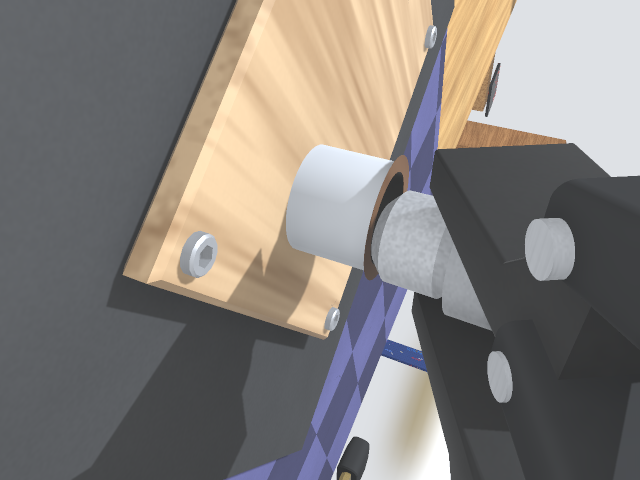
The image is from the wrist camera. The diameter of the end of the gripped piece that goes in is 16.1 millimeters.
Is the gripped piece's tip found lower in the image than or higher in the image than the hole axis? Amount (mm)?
2 mm lower
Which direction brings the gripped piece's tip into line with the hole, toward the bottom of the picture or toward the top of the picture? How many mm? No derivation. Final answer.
2 mm up
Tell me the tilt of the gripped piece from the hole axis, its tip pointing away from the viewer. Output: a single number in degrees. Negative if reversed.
8
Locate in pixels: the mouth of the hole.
x=387, y=218
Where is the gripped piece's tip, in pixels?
x=386, y=233
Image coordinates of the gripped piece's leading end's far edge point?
x=396, y=235
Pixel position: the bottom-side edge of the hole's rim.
x=374, y=264
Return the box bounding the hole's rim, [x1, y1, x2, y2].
[370, 171, 403, 264]
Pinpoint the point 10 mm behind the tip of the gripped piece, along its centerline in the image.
x=441, y=248
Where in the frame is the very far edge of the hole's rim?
x=397, y=221
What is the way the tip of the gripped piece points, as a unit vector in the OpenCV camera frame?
[-0.85, -0.27, 0.45]
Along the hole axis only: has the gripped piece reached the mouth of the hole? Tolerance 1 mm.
Yes
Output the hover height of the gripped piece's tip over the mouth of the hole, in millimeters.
1
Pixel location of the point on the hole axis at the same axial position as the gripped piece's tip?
x=392, y=220
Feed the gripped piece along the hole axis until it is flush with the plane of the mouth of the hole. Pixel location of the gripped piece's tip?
x=381, y=231
